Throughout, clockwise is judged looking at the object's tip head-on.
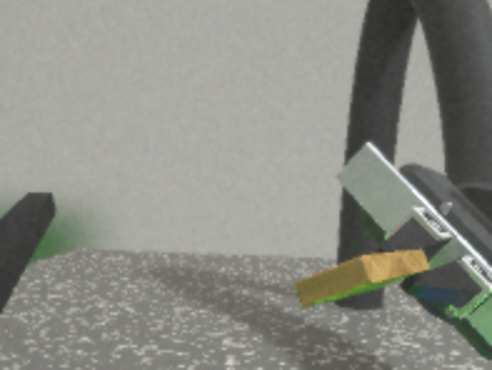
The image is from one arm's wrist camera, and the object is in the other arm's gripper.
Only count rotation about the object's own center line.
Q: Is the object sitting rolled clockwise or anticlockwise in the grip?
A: Clockwise
